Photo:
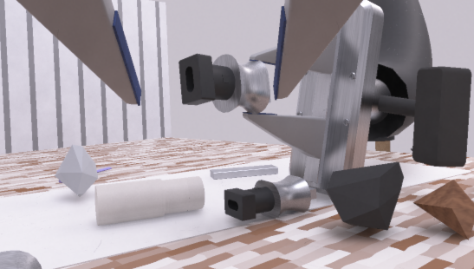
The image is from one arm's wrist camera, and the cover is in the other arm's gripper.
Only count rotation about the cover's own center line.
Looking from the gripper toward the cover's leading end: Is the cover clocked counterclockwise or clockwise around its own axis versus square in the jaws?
Clockwise

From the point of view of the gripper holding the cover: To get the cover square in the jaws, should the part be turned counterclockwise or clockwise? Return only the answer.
Counterclockwise

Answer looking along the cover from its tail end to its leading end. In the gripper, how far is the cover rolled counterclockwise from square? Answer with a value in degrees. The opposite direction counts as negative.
-18

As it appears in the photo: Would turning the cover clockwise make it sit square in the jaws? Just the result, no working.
Yes
